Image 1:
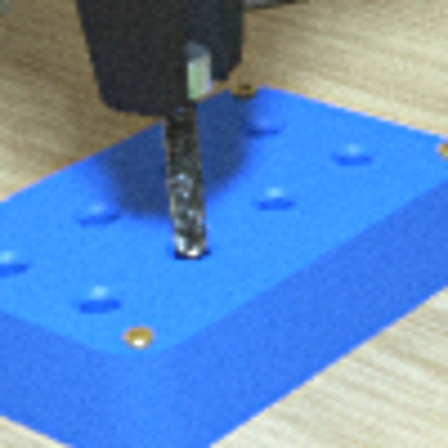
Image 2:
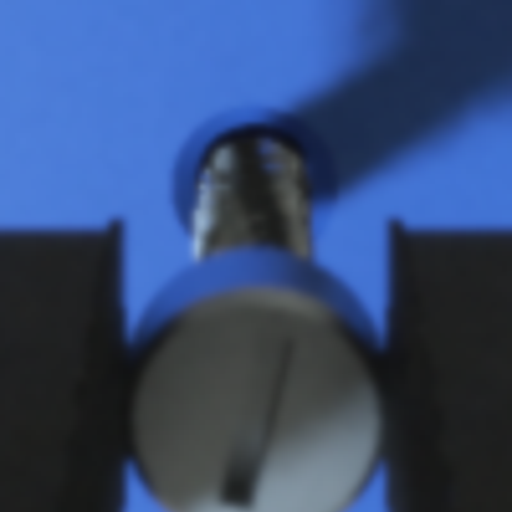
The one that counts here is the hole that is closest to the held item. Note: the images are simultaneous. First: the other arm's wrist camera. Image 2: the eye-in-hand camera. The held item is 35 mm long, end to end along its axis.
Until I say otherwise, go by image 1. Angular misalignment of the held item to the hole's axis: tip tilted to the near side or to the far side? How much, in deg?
0°
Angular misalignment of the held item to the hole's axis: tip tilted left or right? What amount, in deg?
0°
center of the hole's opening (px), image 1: (191, 247)
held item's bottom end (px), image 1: (191, 247)
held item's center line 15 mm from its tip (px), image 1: (184, 166)
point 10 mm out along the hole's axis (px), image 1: (186, 194)
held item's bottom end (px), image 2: (254, 189)
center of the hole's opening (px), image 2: (254, 187)
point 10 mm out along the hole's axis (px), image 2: (254, 242)
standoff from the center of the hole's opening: 0.2 mm
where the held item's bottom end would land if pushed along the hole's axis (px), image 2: (254, 188)
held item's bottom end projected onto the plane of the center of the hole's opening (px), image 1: (191, 247)
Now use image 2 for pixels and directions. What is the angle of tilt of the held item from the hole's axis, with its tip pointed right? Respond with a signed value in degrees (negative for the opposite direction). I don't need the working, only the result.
0
